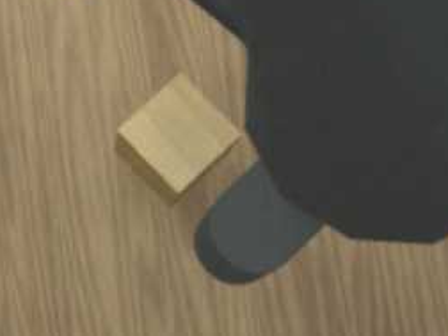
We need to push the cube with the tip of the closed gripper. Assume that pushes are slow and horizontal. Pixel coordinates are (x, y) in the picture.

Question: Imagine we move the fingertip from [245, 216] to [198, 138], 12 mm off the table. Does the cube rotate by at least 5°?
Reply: Yes

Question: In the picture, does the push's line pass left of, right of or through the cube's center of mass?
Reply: Right of it

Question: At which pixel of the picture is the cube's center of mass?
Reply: [175, 142]

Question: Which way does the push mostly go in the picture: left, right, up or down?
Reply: up
